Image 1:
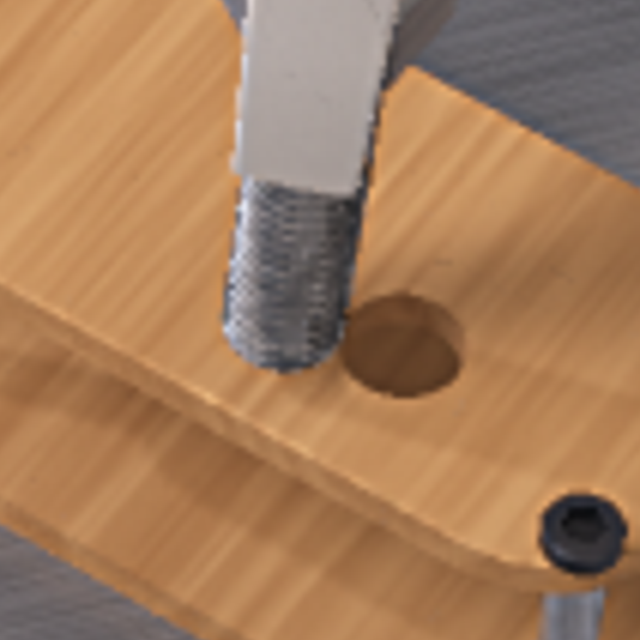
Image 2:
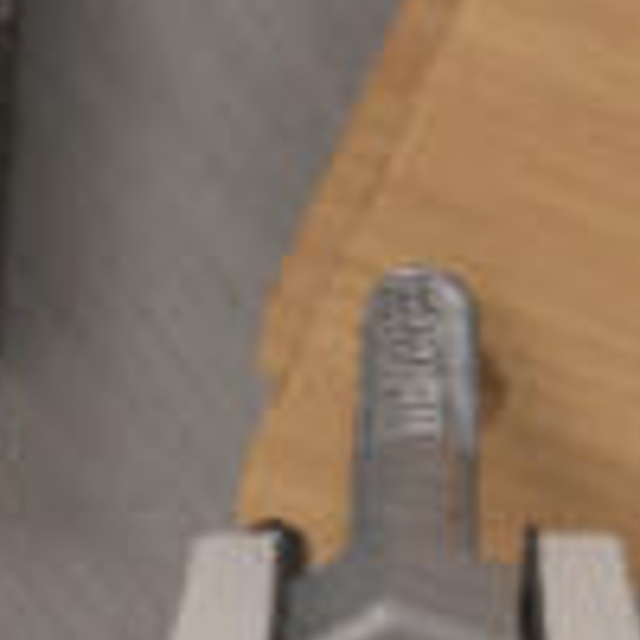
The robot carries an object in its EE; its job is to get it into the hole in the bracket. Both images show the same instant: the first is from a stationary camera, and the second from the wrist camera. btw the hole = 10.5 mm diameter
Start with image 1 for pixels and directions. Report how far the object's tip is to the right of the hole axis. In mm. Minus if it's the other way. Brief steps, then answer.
Leading end at x=282, y=325, hole at x=402, y=345
Gap along the axis ≈ 3.0 mm
Pushed straight in, it lands at x=280, y=348
Its miss has a component of 121.1 px to the left
Scale that way ≈ 12.55 px/mm
Offset = 121.1 / 12.55 = 9.6 mm
So: -9.6
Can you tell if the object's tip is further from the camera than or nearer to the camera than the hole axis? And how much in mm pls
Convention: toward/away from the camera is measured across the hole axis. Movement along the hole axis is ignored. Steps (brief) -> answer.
Image 1: leading end at x=282, y=325, hole at x=402, y=345
Image 2: leading end at x=421, y=313, hole at x=447, y=391
Let g be the gap along the axis, d the offset away from image 1's camera, and s the offset to the right in image 1
s ≈ -9.7 mm
In image 1 it looks 0.6 mm out along the axis: 0.61 g + 0.79 d + 0.01 s = 0.6
In image 2 it looks -2.0 mm across the axis (right is positive): 1.0 d + 0.06 s = -2.0
Solving: g = 3.0 mm, d = -1.4 mm
So: 1.4 mm nearer
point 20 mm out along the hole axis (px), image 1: x=419, y=189
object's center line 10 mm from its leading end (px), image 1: x=294, y=251
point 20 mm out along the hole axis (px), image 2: x=451, y=518
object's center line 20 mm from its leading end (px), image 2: x=416, y=447
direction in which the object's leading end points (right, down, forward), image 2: [0.02, -0.50, 0.87]
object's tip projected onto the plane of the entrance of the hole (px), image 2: x=421, y=296
